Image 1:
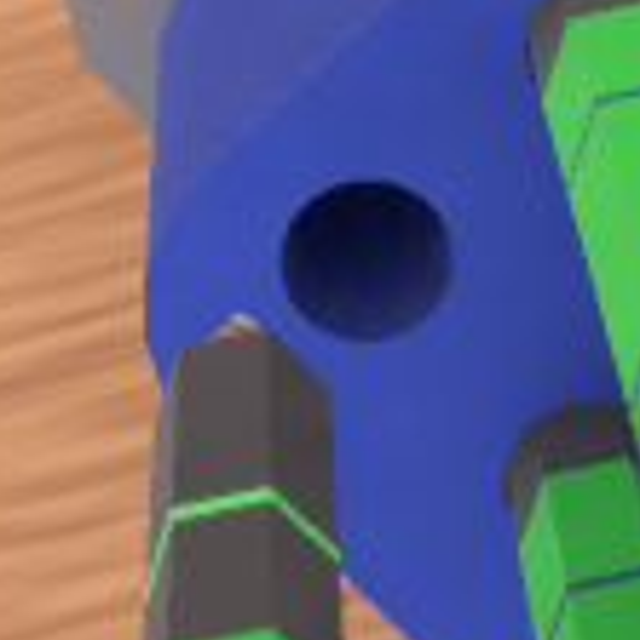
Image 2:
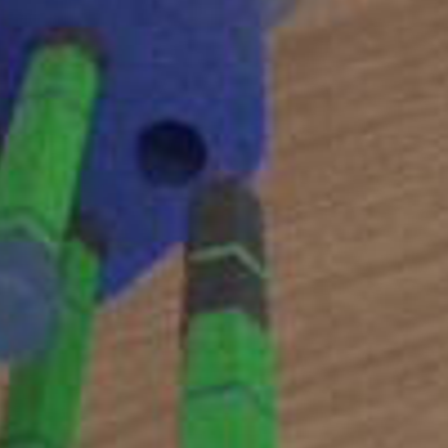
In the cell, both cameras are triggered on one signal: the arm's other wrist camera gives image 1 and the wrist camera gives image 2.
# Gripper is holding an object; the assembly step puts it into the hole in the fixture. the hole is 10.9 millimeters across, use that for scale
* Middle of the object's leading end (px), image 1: (242, 323)
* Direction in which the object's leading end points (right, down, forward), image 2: [0.00, -0.37, 0.93]
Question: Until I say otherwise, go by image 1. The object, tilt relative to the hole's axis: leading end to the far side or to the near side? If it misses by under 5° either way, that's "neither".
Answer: neither
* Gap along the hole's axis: 8.3 mm
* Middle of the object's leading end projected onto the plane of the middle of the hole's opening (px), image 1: (241, 277)
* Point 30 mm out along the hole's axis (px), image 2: (161, 251)
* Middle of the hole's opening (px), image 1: (366, 261)
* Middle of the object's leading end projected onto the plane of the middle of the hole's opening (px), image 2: (224, 147)
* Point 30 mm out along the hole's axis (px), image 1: (386, 442)
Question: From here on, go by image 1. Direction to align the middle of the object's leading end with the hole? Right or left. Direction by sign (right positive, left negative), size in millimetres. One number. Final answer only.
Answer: 7.9
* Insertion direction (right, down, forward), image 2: [0.00, -0.40, 0.92]
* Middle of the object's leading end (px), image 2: (224, 172)
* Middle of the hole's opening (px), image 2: (169, 154)
